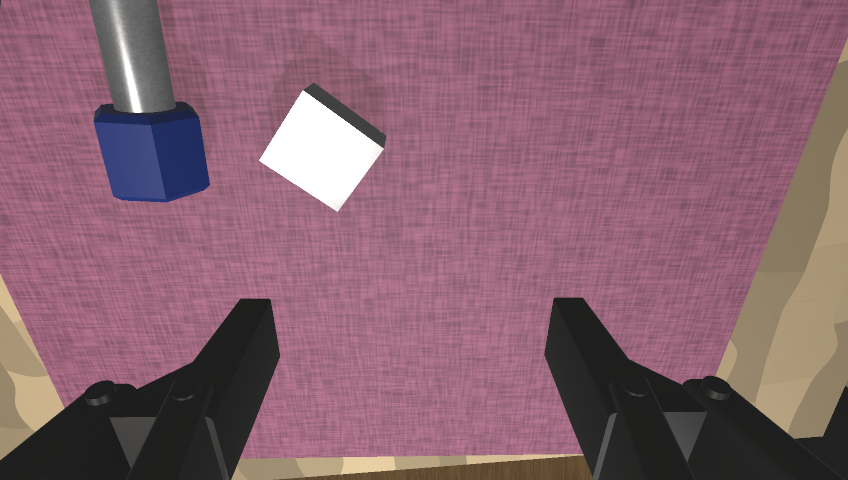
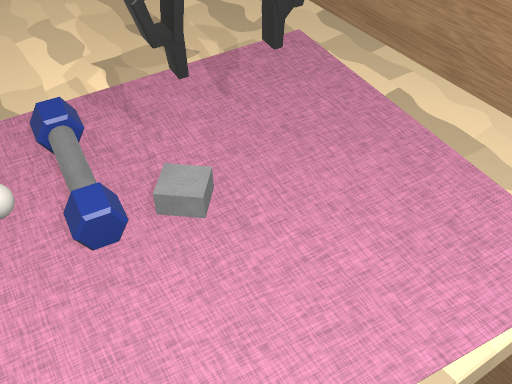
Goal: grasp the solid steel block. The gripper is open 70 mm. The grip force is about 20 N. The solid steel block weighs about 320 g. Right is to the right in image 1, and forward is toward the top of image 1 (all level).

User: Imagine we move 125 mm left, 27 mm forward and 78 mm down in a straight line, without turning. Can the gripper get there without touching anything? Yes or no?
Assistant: Yes
